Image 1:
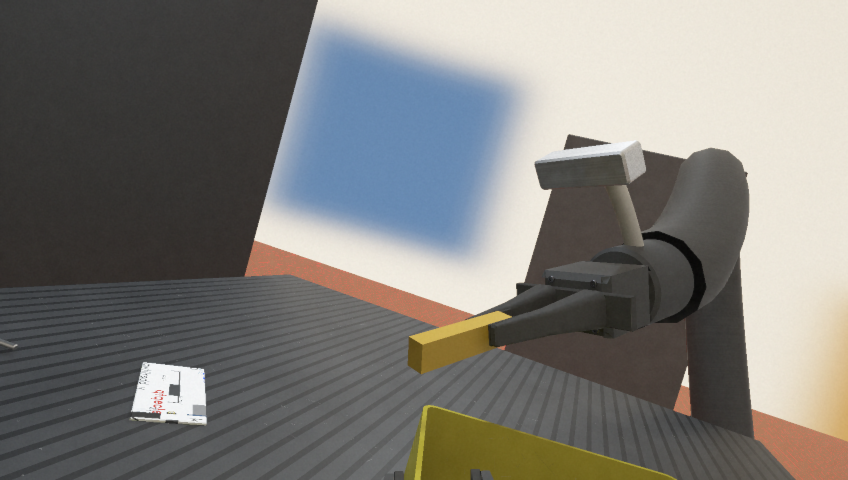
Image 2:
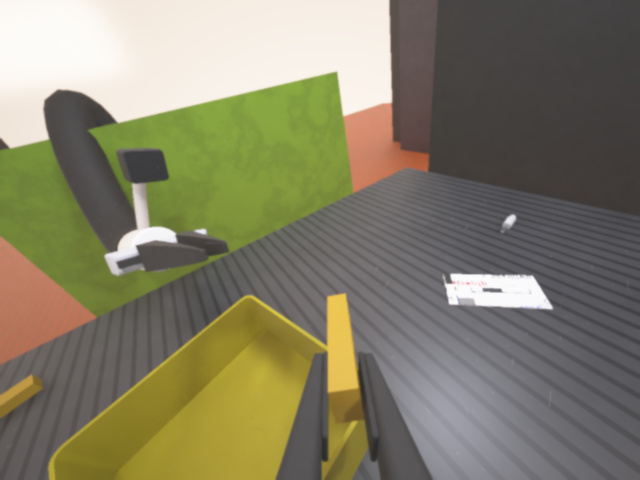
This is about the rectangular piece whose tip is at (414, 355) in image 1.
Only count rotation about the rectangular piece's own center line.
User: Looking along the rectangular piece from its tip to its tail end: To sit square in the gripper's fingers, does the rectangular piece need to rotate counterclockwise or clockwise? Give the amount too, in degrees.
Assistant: counterclockwise, 11 degrees
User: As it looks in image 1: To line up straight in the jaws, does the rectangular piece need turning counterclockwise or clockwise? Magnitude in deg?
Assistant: counterclockwise, 11 degrees
